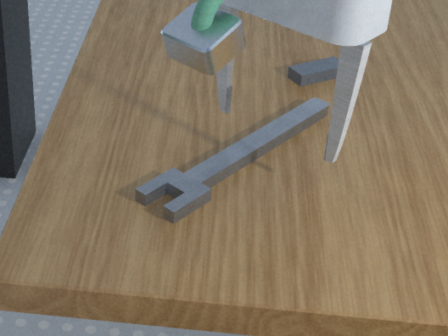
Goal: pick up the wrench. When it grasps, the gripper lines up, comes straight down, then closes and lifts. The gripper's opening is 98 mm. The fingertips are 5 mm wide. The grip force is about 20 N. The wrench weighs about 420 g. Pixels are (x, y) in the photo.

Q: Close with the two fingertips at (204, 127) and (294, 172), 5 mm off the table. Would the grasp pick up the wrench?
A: Yes
